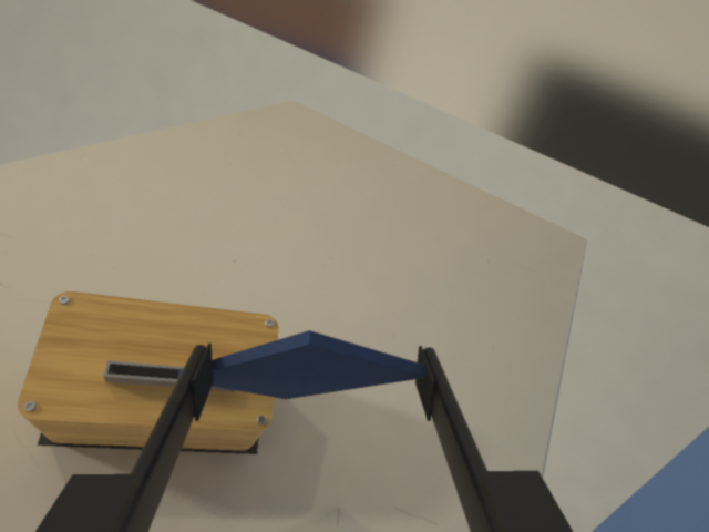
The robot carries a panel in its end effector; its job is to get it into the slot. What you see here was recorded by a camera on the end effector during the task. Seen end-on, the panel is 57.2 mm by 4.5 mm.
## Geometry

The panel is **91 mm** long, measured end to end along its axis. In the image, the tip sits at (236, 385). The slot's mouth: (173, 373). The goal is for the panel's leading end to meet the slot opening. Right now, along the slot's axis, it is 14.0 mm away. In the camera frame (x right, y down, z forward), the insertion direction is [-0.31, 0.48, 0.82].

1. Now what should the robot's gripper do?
Tilt the panel's rear end 25° left and 5° away from the camera, pivoting on its tip. Shift the panel 29.3 mm left and 6.0 mm away from the camera. Then slide it straight in.
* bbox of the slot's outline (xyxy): [107, 363, 235, 383]
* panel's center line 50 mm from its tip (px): (301, 371)
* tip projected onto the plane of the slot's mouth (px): (233, 393)
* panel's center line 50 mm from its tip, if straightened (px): (250, 349)
